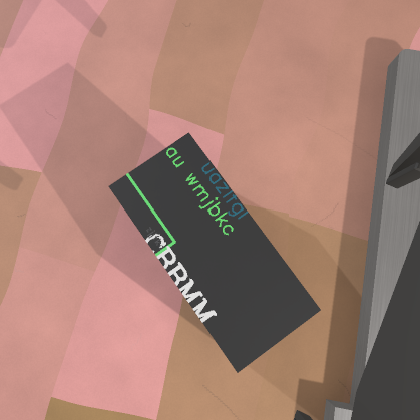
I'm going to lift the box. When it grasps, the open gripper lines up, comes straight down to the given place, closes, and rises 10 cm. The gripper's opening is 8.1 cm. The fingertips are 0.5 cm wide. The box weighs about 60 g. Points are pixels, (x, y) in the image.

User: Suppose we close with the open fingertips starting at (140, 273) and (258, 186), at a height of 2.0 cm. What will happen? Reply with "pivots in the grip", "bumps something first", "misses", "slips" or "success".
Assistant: success
